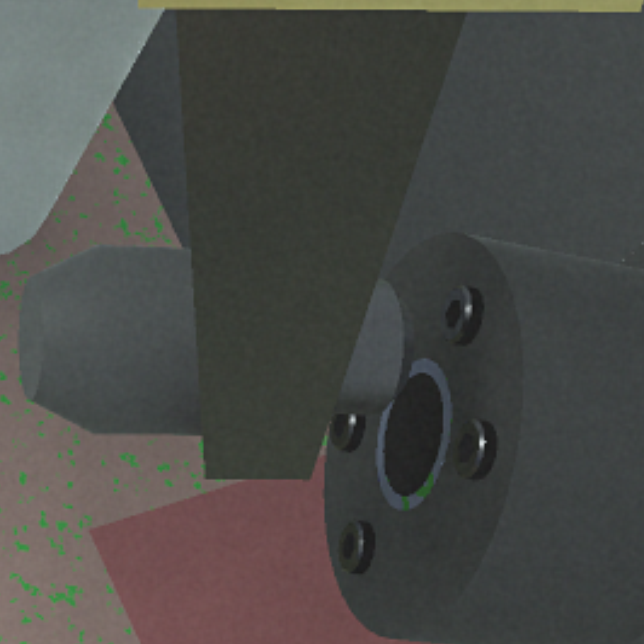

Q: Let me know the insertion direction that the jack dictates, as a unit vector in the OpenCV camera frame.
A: [0.93, 0.09, 0.34]

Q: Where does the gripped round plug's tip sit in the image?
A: [395, 348]

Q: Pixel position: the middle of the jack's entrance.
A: [412, 434]

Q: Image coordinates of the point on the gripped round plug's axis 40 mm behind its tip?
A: [41, 338]

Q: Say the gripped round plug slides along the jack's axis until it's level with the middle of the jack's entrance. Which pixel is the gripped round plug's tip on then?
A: [483, 363]

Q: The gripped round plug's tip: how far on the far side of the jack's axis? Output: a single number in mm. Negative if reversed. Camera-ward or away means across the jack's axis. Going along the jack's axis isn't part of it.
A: -13.7

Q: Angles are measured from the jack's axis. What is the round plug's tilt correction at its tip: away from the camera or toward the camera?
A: The tip needs 3° away from the camera.

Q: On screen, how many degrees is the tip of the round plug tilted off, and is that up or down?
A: 7°, up

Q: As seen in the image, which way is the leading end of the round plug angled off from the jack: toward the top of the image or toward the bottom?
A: top

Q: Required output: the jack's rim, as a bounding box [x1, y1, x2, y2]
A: [383, 373, 443, 496]

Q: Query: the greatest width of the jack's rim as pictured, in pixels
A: 125 px

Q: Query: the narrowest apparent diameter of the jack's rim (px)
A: 57 px

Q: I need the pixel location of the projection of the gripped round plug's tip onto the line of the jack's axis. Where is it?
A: [329, 422]

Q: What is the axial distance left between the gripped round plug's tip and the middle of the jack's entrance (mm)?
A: 11.1 mm
